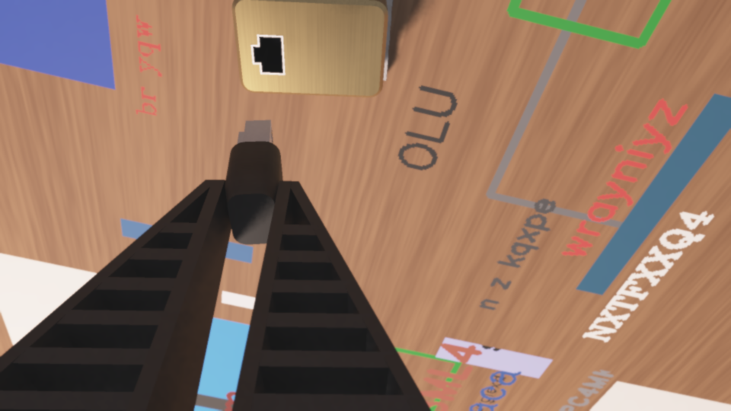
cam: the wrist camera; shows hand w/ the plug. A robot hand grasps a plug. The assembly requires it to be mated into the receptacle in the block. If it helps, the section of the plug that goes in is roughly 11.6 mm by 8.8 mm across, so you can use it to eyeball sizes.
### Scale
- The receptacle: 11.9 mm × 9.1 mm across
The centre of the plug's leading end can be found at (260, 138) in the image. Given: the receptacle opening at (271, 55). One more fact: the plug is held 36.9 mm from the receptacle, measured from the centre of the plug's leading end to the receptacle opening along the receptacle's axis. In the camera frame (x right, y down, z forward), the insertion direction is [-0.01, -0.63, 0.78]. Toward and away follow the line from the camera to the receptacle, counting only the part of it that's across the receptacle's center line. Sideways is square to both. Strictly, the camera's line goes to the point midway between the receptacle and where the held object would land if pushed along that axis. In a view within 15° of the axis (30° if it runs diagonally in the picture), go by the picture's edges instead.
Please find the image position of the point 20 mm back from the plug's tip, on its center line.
(256, 181)
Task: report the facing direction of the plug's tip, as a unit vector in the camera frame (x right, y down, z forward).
[-0.11, -0.63, 0.77]
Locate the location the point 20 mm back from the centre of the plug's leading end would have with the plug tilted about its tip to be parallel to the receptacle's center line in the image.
(248, 181)
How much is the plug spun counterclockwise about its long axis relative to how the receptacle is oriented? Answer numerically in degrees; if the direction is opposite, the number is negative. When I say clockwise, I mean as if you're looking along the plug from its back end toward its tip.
1
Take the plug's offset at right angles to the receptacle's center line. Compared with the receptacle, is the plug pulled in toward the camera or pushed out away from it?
Pushed out
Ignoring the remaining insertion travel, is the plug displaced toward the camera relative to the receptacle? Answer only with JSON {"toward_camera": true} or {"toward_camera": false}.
{"toward_camera": false}
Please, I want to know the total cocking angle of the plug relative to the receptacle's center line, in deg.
6
